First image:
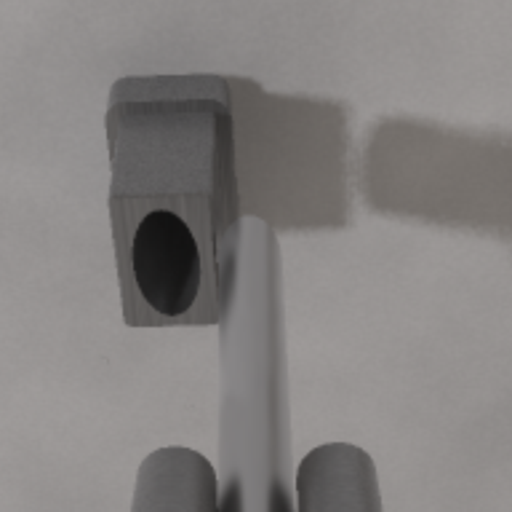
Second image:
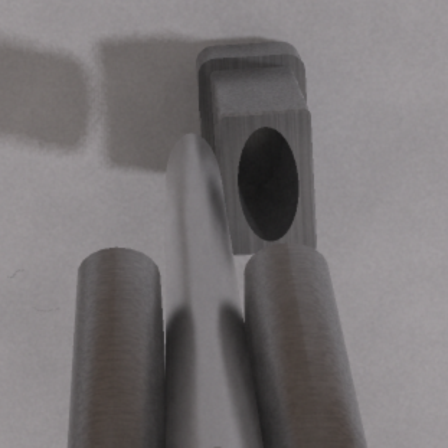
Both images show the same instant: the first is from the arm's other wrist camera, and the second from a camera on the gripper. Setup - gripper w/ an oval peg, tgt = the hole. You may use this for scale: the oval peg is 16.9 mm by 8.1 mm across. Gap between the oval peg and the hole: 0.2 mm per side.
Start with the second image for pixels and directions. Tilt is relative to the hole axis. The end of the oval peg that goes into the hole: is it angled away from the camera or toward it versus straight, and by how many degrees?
Away from the camera, 5°

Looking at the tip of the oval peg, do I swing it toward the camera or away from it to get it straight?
Toward

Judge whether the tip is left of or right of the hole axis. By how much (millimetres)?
11 mm left

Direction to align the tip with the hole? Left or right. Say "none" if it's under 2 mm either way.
Right

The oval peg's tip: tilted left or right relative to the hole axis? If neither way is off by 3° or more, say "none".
none
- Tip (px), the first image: (250, 265)
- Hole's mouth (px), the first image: (166, 264)
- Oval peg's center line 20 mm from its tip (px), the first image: (253, 382)
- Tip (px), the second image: (193, 191)
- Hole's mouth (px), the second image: (268, 184)
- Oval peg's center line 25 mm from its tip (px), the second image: (199, 269)
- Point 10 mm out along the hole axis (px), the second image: (277, 217)
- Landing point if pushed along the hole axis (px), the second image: (193, 188)
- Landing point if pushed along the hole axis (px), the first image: (250, 261)

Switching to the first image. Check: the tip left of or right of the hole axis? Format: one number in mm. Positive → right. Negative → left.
+11

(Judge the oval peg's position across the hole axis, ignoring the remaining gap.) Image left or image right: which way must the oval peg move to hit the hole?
Image left
